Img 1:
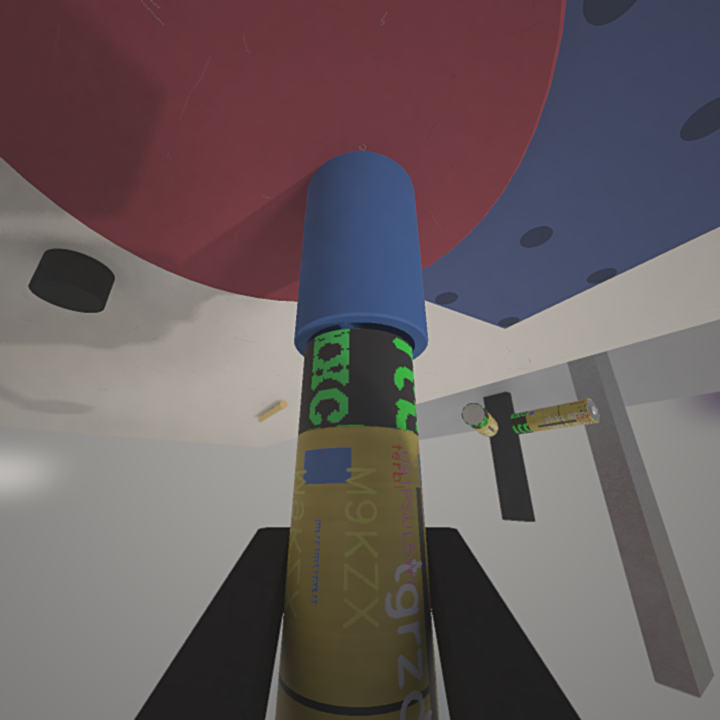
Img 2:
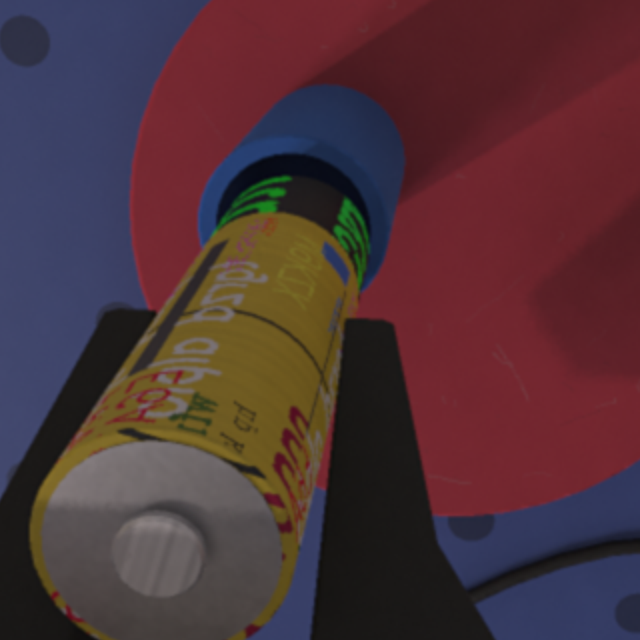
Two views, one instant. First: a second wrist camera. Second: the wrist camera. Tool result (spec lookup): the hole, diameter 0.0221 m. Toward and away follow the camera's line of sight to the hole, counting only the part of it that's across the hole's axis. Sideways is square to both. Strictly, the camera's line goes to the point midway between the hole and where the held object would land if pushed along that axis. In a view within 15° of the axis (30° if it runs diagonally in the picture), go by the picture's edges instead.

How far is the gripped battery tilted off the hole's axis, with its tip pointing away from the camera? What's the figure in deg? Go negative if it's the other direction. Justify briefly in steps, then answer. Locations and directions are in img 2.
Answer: If it were straight, the gripped battery would be seen about 20° from end-on
It's seen about 21° from end-on
Its tail end leans 21 - 20 = 1° away from the camera, so its tip points towards the camera
So: -1

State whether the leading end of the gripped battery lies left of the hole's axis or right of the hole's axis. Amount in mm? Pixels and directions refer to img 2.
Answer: 1.4 mm right

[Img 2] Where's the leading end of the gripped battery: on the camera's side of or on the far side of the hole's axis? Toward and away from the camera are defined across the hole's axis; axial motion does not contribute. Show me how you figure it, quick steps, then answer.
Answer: Img 2: tip at (294, 247), hole at (293, 228)
Img 1: tip at (358, 353), hole at (361, 348)
Let g be the gap along the axis, d the offset away from img 2's camera, and s the offset to the right in img 2
s ≈ 1.4 mm
In img 2 it looks 2.2 mm out along the axis: 0.33 g + 0.94 d - 0.01 s = 2.2
In img 1 it looks 0.9 mm out along the axis: 0.91 g - 0.38 d - 0.18 s = 0.9
Solving: g = 2.0 mm, d = 1.7 mm
So: far side

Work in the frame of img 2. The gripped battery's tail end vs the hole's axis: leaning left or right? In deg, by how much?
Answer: 1° right

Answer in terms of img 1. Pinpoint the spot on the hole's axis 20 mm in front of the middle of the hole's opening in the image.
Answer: (361, 448)

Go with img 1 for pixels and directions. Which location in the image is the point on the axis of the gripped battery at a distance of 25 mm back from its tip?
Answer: (357, 489)

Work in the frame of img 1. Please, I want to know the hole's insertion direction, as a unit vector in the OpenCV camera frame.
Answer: [0.00, -0.92, 0.39]

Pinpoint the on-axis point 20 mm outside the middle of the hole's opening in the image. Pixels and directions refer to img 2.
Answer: (268, 277)

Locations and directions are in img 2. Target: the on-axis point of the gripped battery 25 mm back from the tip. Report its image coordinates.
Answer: (263, 318)

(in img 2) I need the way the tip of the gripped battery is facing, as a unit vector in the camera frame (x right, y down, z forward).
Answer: [0.03, -0.27, 0.96]

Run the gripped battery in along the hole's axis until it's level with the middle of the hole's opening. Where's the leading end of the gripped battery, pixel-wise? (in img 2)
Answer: (296, 242)

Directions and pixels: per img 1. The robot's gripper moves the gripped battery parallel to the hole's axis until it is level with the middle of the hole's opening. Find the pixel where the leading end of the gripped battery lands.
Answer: (358, 344)
